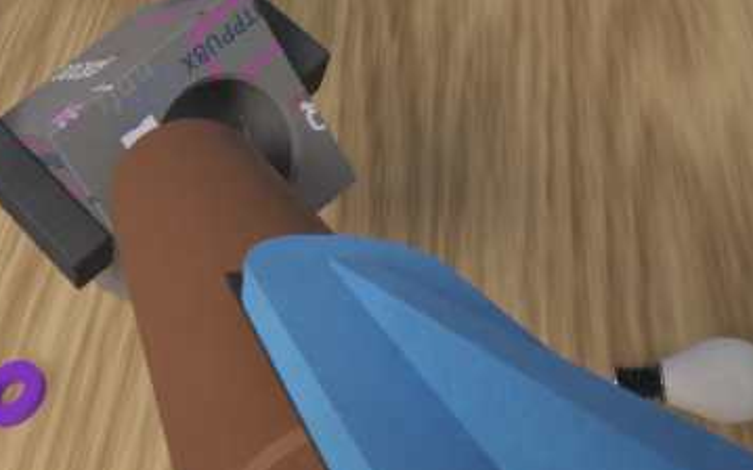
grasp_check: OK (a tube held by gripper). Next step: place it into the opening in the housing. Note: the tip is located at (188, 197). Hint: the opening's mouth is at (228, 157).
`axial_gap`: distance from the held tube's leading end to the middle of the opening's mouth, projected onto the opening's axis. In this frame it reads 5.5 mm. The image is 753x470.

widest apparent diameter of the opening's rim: 156 px
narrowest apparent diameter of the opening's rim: 136 px
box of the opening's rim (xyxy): [158, 78, 295, 234]
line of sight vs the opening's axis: 30°
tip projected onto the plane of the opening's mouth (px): (175, 194)
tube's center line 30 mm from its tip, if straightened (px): (276, 215)
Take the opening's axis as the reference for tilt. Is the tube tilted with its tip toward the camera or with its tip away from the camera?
It's tilted 16° with its tip away from the camera.
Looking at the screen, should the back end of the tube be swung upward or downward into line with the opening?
upward
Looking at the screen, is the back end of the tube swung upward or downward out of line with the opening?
downward
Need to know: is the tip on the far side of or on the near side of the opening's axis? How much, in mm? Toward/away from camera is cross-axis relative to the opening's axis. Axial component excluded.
near side, 10.1 mm
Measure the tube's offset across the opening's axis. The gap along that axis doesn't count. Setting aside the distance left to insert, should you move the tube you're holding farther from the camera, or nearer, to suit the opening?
Farther
